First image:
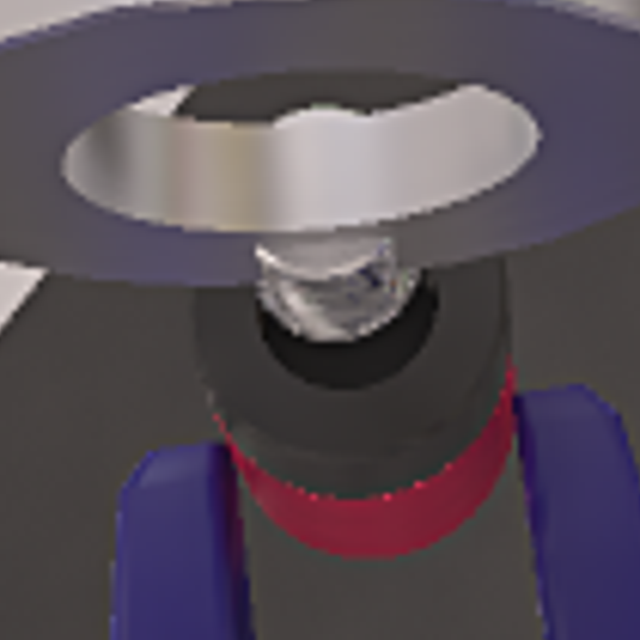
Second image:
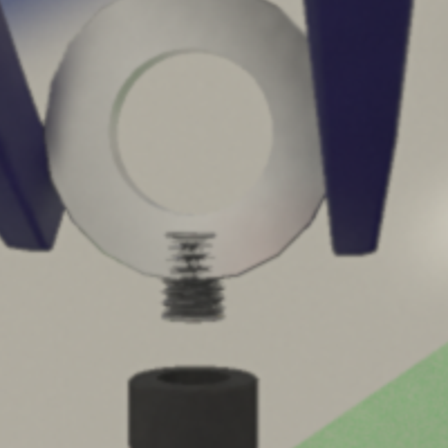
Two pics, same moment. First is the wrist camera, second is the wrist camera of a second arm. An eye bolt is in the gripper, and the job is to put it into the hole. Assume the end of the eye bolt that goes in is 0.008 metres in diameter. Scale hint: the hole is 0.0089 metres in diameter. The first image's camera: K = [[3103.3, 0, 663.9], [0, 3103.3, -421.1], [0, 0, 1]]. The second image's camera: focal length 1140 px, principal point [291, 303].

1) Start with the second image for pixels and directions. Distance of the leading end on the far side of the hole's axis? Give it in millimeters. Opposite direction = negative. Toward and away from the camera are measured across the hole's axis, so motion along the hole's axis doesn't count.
-0.1
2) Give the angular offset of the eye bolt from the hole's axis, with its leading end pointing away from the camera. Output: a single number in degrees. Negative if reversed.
-1
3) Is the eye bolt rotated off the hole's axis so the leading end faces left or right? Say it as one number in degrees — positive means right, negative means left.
0
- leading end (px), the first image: [338, 260]
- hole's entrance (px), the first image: [347, 299]
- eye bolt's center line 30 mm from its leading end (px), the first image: [283, 23]
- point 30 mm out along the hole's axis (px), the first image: [300, 100]
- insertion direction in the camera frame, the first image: [-0.03, 0.47, 0.88]
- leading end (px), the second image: [193, 318]
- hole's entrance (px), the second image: [193, 377]
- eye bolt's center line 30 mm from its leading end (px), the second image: [193, 60]
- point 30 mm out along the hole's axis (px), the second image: [193, 122]
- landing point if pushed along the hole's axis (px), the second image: [193, 377]
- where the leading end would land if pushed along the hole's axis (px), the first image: [347, 300]
